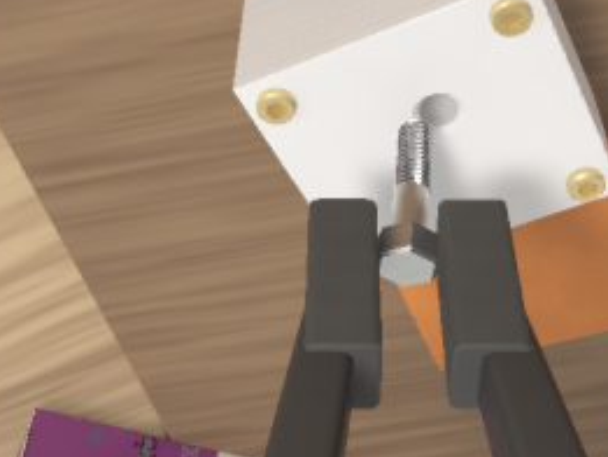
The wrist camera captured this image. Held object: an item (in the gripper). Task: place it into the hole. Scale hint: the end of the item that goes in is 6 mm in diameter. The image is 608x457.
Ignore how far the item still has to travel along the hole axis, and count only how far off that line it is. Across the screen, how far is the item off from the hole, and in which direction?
4.3 mm to the left

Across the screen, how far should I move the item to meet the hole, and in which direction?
4.3 mm to the right

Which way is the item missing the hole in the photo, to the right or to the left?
It's missing it to the left.

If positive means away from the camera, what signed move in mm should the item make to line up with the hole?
-1.4 mm

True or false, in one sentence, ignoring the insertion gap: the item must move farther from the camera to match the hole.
False, it must not move farther from the camera.

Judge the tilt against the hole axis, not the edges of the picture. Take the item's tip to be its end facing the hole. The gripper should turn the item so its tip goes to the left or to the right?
So the tip goes to the left.

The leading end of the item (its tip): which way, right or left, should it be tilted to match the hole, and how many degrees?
Left, 7°

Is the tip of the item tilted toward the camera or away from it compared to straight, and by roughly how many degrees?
Toward the camera, 8°
